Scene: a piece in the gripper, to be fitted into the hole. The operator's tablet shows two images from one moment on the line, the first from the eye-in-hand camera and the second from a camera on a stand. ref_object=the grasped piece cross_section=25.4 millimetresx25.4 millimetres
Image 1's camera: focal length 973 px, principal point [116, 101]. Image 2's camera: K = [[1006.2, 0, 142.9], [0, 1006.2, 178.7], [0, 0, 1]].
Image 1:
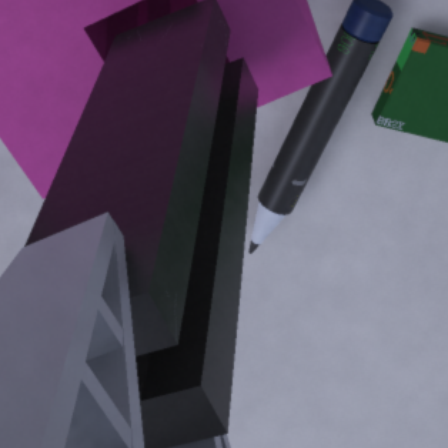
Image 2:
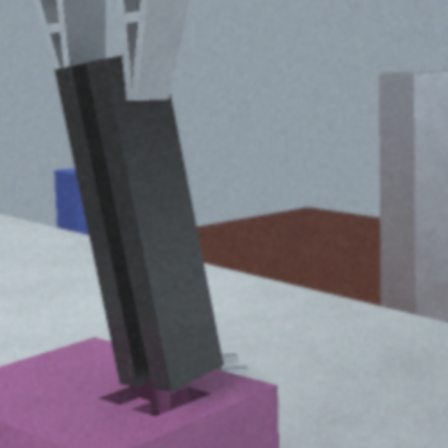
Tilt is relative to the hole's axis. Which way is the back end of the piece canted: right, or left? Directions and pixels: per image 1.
It's canted left.

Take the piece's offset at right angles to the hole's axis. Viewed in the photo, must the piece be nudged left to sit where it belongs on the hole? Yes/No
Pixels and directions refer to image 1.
Yes

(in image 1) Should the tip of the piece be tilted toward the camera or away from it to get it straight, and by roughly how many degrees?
Toward the camera, 4°
